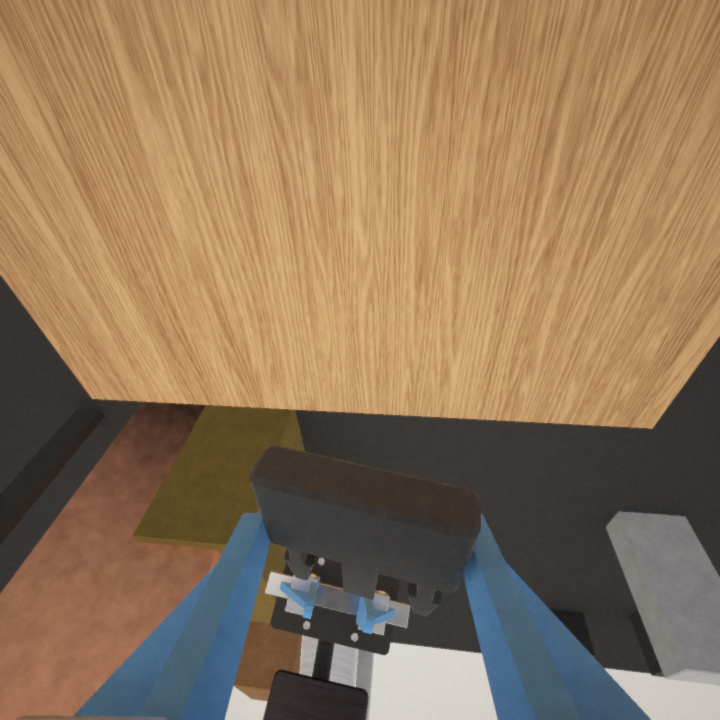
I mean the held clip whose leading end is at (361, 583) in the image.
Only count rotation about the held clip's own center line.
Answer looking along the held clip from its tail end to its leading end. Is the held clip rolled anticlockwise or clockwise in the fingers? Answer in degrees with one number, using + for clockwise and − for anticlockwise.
15

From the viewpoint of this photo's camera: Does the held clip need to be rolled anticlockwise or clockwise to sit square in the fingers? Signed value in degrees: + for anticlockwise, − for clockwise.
15
